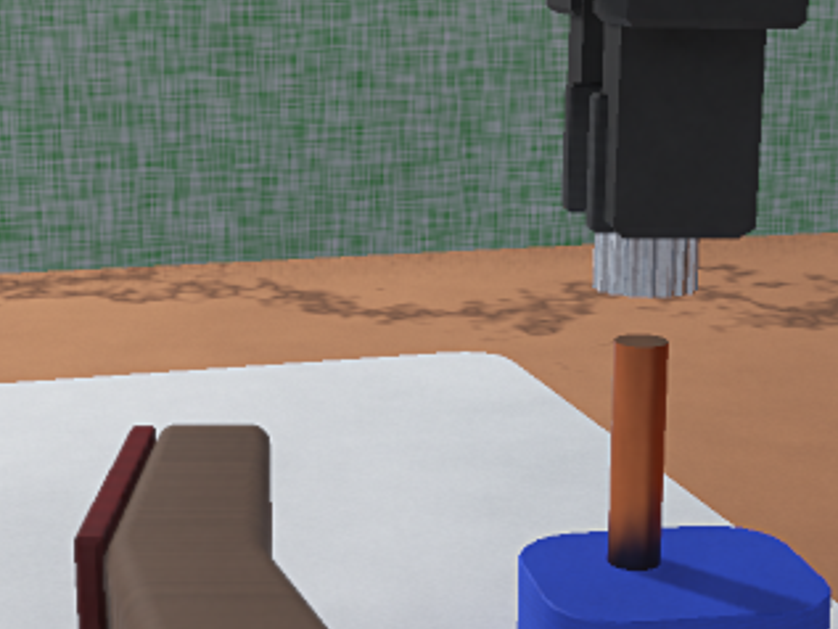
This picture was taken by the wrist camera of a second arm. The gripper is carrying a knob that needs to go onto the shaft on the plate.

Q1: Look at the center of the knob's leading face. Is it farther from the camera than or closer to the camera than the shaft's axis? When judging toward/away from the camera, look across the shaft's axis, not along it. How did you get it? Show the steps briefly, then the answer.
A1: Leading end at [644, 288], shaft at [641, 340]
Gap along the axis ≈ 6.0 mm
Pushed straight on, it lands at [643, 331]
Its miss has a component of 8.9 px farther from the camera
Scale that way ≈ 1.77 px/mm
Offset = 8.9 / 1.77 = 5.0 mm
Final answer: Farther
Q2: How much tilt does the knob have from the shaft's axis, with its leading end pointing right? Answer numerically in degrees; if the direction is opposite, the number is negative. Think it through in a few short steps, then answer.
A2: Leading end at [644, 288]
10 mm back along its center line: [647, 214]
If it were straight, that would be at [647, 214]
The difference has a component of 0.6 px right
At about 7.57 px/mm, that's 0.6 / 7.57 = 0.1 mm
Its tail end leans asin(0.1 / 10) = 1° that way, so its leading end points left
Final answer: -1
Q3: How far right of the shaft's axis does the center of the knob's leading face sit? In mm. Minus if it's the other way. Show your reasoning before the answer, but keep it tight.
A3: Leading end at [644, 288], shaft at [641, 340]
Gap along the axis ≈ 6.0 mm
Pushed straight on, it lands at [643, 331]
Its miss has a component of 1.9 px right
Scale that way ≈ 7.53 px/mm
Offset = 1.9 / 7.53 = 0.3 mm
Final answer: 0.3
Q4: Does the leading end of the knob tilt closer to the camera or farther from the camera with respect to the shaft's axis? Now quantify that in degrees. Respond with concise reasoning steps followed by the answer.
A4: If it were straight, the knob would be seen about 78° from end-on
It's seen about 80° from end-on
Its tail end leans 80 - 78 = 2° farther from the camera, so its leading end points closer to the camera
Final answer: Closer, 2 deg
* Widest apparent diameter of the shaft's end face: 55 px
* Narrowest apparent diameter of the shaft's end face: 13 px
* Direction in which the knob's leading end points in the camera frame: [-0.02, 0.98, 0.20]
